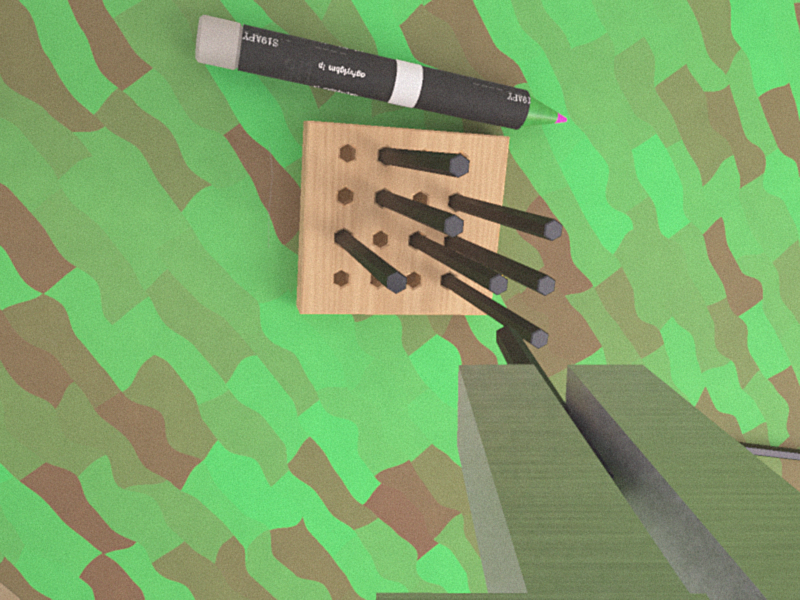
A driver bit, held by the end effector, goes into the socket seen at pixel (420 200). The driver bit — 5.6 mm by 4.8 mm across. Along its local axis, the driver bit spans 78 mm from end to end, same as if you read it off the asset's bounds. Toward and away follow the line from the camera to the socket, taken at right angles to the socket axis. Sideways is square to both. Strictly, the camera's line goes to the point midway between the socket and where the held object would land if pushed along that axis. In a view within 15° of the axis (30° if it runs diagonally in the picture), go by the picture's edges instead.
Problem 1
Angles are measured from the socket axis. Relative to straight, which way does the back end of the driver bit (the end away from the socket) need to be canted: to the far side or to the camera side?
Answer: Far side
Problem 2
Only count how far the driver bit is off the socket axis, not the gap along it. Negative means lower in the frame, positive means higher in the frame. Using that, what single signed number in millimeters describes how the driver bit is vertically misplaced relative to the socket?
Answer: -22.6 mm
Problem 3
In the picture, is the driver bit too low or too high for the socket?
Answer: It's too low in the picture.
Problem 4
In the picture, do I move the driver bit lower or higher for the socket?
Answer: Move it higher in the picture.
